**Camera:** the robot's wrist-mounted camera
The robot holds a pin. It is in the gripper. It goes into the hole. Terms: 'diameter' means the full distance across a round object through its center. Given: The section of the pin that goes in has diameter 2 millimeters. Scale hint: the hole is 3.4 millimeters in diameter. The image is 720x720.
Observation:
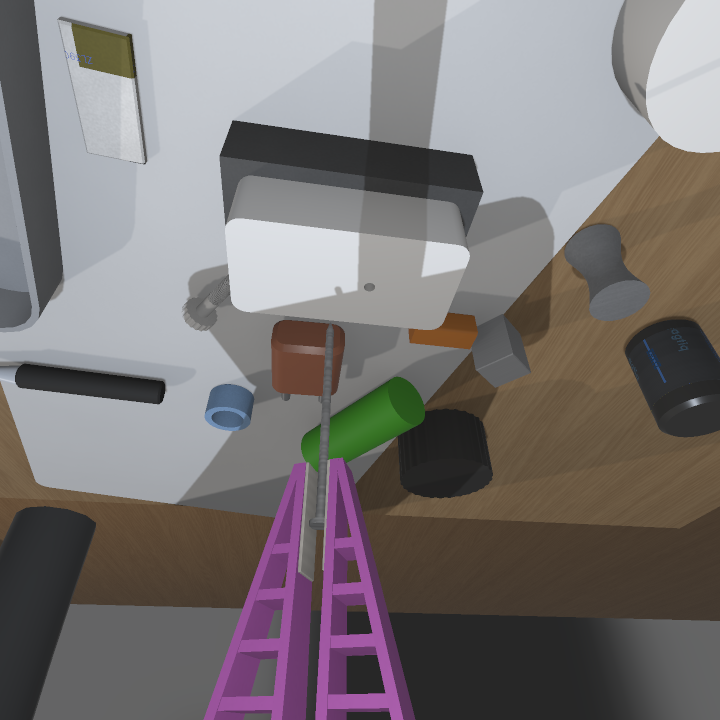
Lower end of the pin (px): [330, 322]
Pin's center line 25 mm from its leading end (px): [326, 401]
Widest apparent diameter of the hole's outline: 11 px
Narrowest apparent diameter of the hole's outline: 8 px
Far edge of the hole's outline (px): [369, 291]
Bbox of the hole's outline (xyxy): [363, 282, 375, 291]
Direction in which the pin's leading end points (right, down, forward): [0.00, -0.79, 0.62]
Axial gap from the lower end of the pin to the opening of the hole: 18.8 mm
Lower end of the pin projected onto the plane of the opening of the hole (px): [333, 276]
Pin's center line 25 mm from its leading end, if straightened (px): [326, 400]
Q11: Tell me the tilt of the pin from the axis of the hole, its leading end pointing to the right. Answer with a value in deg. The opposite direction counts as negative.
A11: 0
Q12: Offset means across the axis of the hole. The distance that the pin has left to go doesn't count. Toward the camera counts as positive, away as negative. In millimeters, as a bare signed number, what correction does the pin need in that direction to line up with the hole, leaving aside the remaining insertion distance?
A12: -4.1
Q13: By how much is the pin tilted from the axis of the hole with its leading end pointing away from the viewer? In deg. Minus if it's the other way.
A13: -1
